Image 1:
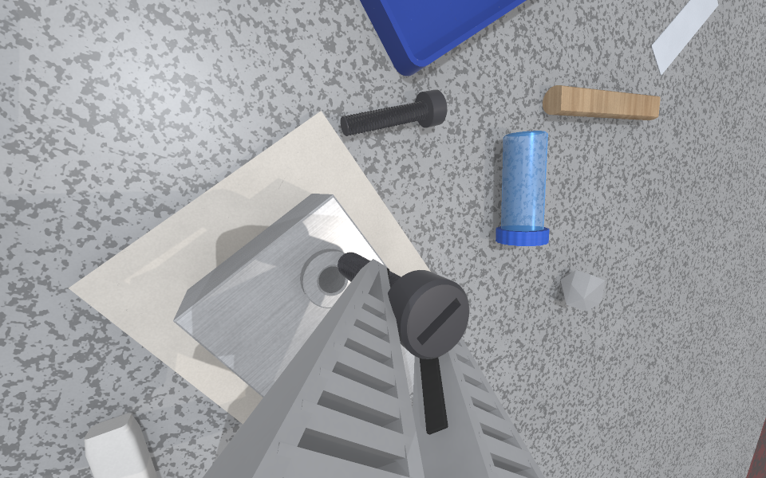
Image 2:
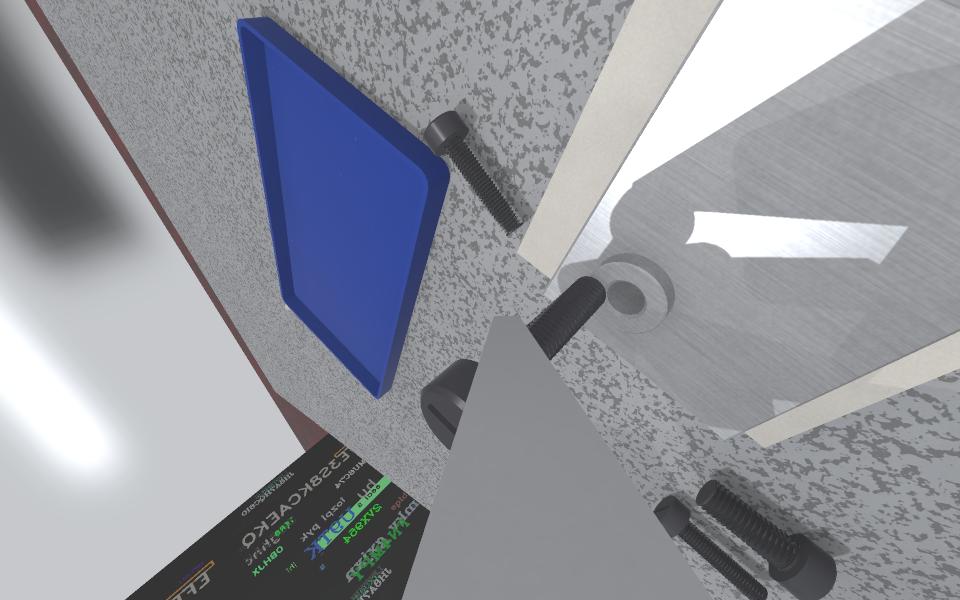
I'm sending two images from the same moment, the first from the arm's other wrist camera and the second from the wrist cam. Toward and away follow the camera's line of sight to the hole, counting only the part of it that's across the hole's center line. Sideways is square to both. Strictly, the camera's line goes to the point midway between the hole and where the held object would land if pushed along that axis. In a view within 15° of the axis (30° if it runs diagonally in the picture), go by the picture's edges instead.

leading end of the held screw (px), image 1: (349, 264)
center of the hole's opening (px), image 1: (332, 280)
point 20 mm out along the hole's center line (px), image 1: (354, 300)
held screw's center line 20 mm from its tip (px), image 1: (377, 281)
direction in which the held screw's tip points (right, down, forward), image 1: [-0.44, -0.15, 0.88]
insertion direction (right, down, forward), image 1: [-0.42, -0.14, 0.90]
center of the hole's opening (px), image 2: (624, 299)
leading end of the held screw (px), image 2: (590, 291)
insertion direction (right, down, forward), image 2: [0.63, -0.50, 0.60]
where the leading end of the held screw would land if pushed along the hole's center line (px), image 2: (596, 285)
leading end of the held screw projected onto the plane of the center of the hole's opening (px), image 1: (346, 262)

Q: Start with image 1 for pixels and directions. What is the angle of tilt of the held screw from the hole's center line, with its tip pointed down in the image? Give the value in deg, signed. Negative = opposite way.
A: -1.0

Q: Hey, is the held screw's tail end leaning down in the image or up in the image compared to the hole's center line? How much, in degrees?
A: down, 1.0°

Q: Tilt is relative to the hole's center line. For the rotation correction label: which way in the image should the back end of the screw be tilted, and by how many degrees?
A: Left, 1.7°

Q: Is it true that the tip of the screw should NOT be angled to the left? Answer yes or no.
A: yes

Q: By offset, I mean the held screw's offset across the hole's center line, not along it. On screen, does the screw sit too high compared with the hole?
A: Yes

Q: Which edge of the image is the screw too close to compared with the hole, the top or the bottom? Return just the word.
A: top

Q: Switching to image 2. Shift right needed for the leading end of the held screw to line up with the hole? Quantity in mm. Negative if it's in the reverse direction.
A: 6.7

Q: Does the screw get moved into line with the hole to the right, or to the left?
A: right

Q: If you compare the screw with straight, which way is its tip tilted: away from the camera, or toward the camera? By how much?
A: Away from the camera, 1.8 degrees

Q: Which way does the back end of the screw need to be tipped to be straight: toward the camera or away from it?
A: The back end needs to be tipped away from the camera.
